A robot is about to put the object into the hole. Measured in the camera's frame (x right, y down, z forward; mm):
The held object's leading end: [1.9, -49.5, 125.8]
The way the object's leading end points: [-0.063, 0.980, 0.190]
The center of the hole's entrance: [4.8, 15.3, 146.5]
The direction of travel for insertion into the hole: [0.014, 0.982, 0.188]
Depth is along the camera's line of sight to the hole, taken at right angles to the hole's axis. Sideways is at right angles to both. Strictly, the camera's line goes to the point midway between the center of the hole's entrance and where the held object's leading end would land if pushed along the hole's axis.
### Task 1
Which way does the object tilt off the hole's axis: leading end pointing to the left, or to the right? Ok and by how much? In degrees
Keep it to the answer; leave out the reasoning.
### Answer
Left, 4.4°

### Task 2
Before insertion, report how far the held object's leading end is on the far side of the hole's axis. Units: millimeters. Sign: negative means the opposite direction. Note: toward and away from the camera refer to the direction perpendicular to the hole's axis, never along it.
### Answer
-8.3

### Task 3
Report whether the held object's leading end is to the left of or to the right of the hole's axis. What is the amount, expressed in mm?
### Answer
Left, 1.8 mm
